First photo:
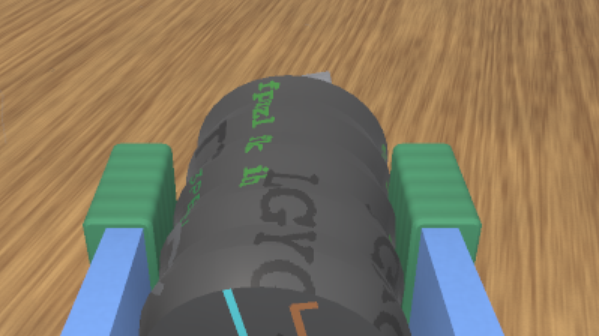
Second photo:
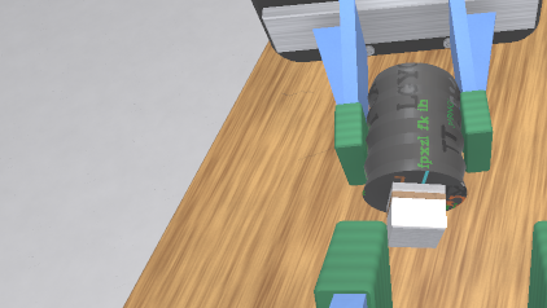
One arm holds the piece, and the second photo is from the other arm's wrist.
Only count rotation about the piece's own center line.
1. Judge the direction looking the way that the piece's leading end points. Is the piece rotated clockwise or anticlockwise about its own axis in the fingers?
Anticlockwise

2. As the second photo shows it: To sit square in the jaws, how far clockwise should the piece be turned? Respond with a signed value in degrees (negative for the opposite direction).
-12.6

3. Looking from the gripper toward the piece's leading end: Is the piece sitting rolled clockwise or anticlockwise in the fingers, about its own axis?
Anticlockwise

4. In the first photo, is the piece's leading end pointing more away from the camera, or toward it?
Away
